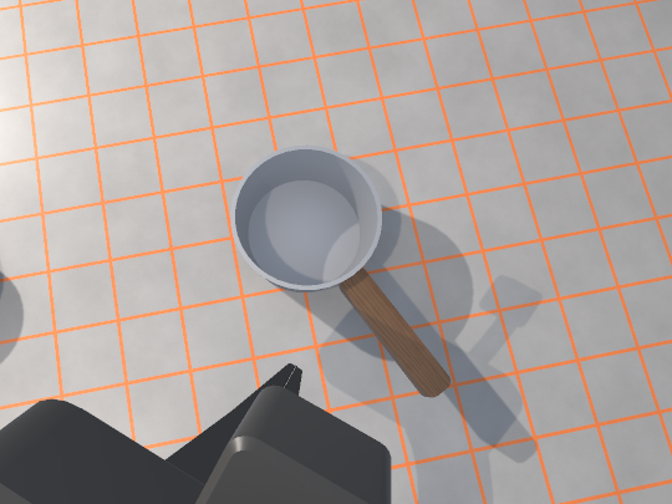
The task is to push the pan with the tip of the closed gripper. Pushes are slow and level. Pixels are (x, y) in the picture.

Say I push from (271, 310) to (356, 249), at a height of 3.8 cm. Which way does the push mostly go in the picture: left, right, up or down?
right

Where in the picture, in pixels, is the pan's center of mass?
(311, 235)

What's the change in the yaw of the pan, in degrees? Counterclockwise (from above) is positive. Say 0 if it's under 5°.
35
